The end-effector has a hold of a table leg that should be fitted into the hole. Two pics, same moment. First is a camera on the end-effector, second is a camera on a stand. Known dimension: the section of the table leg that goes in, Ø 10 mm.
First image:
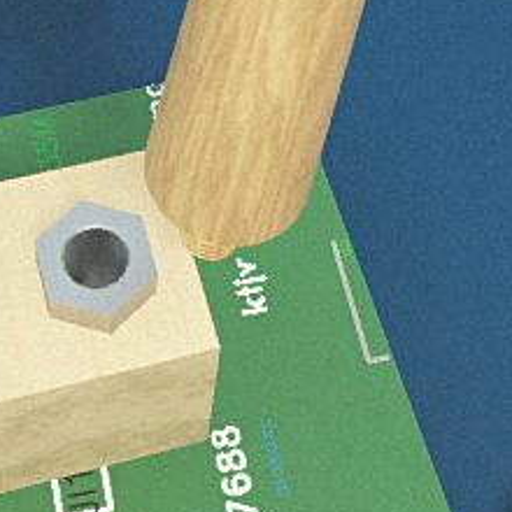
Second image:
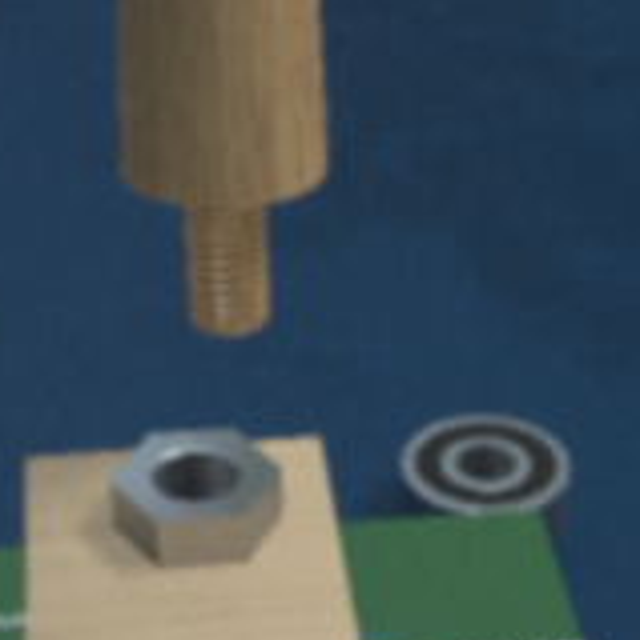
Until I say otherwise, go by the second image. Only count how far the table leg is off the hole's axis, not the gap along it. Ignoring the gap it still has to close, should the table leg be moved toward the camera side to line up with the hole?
Yes

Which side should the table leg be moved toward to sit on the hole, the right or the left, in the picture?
left

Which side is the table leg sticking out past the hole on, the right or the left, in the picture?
right

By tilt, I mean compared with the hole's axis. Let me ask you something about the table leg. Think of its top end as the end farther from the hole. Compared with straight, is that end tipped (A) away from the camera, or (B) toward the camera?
A
